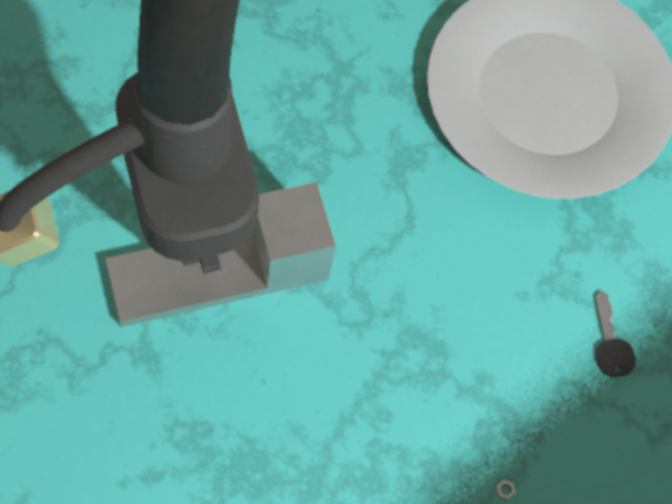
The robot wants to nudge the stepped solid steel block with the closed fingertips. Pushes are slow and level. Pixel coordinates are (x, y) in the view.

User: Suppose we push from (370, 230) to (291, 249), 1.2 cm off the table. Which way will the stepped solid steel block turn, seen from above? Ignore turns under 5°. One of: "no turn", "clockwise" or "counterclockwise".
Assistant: no turn

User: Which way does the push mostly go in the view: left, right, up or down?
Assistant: left
